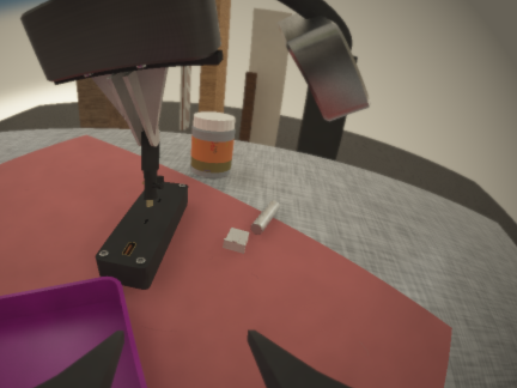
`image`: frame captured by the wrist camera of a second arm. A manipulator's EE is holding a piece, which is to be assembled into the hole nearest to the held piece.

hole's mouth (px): [146, 221]
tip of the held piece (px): [150, 206]
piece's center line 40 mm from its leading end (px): [150, 149]
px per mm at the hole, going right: 1.3
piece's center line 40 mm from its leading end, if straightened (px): [148, 153]
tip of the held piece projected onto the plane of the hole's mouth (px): [151, 222]

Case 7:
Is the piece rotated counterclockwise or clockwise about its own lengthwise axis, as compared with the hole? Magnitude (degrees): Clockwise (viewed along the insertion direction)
Hard to tell from this view: probably between 71° clockwise and 13° clockwise. A closer look or another angle would help.

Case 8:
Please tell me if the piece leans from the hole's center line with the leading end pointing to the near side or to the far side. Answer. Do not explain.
near side

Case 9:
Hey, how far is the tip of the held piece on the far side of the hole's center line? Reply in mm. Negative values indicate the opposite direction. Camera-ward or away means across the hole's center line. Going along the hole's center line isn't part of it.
-1

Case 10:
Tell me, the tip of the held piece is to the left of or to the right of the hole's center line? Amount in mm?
right, 4 mm

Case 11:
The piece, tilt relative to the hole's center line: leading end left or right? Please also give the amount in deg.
left, 2°

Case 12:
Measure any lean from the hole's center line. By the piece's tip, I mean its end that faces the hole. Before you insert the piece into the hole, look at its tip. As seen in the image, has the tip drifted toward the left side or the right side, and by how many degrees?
The left side, 2 degrees
